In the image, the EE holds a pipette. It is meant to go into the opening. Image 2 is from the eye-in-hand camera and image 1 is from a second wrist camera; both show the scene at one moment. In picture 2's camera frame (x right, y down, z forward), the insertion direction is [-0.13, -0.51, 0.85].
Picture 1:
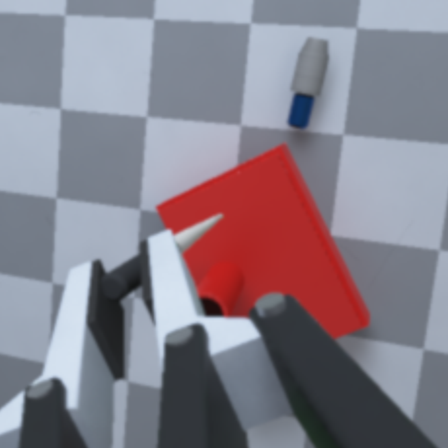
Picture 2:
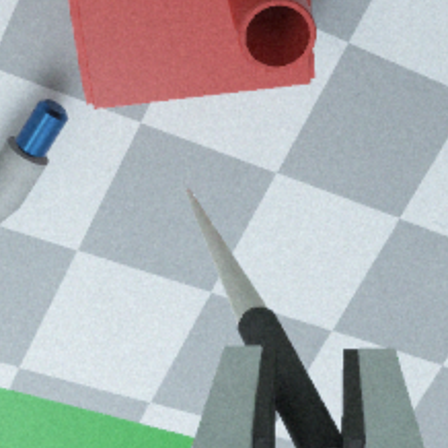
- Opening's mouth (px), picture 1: [205, 315]
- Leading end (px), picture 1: [221, 215]
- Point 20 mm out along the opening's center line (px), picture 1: [195, 332]
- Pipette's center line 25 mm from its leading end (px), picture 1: [195, 233]
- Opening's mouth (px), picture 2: [277, 36]
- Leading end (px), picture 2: [188, 191]
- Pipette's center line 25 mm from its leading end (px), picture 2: [222, 258]
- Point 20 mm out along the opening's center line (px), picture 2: [292, 81]
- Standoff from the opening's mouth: 5.3 mm
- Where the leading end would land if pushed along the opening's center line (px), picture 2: [186, 178]
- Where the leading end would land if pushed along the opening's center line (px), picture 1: [223, 213]
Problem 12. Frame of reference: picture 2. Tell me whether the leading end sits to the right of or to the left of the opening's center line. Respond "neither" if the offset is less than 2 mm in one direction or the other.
Left
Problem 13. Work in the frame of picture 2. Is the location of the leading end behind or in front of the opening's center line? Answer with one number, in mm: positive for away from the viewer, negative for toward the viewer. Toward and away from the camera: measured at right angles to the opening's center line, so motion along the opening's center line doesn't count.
25.6
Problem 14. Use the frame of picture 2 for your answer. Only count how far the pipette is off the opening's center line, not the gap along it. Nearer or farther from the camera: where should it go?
nearer
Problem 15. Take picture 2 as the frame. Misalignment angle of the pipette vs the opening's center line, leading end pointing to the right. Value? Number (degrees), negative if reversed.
-10
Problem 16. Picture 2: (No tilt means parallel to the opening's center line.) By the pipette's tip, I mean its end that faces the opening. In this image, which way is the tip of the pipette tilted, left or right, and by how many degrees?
Left, 10 degrees
